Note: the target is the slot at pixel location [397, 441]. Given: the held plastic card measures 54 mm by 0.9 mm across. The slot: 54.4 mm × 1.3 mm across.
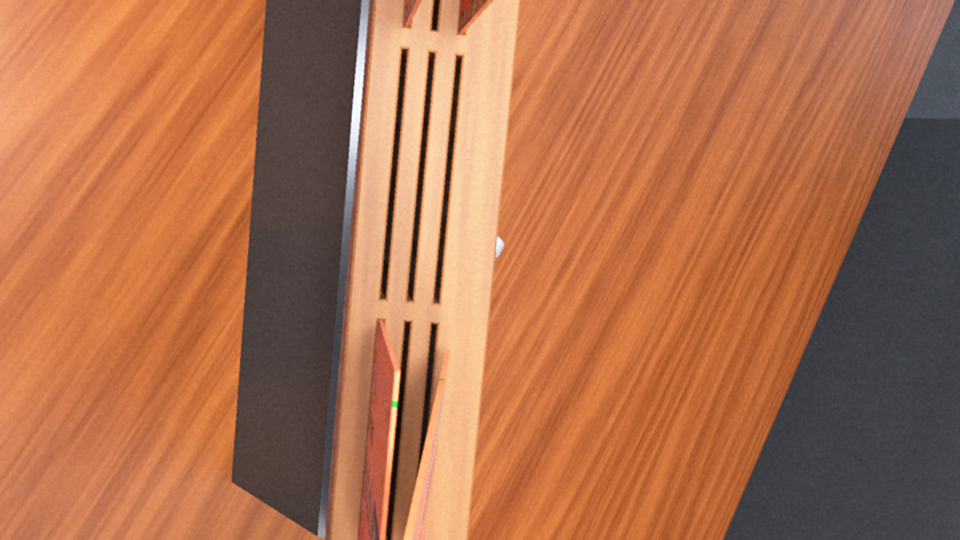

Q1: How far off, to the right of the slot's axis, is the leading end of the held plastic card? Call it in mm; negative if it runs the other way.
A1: 6.1
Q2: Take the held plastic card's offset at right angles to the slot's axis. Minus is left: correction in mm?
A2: -6.1 mm
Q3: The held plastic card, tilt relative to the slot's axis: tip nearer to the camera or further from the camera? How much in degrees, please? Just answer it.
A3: 2° nearer
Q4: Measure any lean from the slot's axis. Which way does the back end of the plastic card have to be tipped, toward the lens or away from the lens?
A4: Toward the lens
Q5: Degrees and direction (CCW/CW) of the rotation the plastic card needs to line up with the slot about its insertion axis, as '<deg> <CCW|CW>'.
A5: 2 CCW
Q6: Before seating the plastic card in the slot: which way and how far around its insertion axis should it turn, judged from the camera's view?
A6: counterclockwise 2°
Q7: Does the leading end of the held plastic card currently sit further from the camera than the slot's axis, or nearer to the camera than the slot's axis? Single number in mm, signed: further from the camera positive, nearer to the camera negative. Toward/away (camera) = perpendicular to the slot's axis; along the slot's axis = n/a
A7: 6.5
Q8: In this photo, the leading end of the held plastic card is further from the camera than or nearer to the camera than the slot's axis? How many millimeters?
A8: 6.5 mm further
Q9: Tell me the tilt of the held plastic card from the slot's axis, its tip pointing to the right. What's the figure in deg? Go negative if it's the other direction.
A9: 12
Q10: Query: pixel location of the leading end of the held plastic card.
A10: (432, 464)
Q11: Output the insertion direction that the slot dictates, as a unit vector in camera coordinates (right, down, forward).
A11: [-0.16, -0.11, 0.98]
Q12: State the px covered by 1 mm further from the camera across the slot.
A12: 4.3
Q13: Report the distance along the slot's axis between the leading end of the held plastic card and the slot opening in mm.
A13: 3.2 mm
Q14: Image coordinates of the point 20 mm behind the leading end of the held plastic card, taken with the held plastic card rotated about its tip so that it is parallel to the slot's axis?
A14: (443, 495)
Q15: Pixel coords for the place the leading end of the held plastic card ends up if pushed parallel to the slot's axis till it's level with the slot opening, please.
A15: (431, 460)
